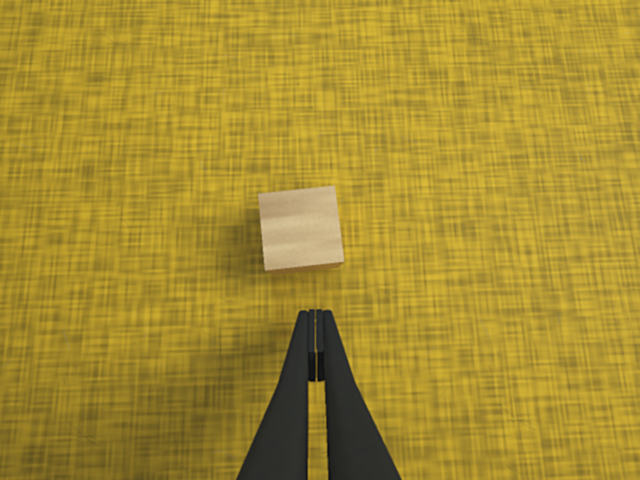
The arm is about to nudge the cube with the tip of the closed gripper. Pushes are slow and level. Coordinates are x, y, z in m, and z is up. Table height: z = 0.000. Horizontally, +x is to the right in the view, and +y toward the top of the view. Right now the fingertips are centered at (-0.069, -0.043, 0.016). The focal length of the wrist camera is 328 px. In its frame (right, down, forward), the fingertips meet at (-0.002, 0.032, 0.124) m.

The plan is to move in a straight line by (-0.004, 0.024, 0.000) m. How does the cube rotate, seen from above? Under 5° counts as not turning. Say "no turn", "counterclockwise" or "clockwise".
no turn

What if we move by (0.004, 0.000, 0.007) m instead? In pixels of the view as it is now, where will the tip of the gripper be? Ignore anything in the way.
(327, 325)

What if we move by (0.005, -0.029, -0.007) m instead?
(327, 398)
